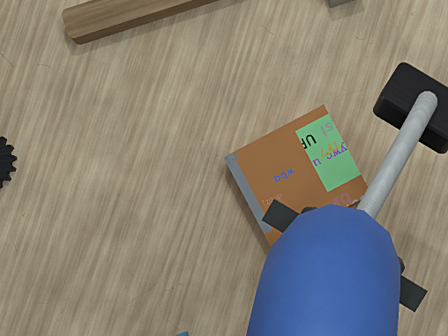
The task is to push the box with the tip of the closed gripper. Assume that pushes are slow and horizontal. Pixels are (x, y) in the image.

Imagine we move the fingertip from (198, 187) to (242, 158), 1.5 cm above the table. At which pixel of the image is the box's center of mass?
(297, 177)

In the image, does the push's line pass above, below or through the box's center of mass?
Above it

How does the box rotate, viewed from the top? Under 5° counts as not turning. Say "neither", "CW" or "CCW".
CW
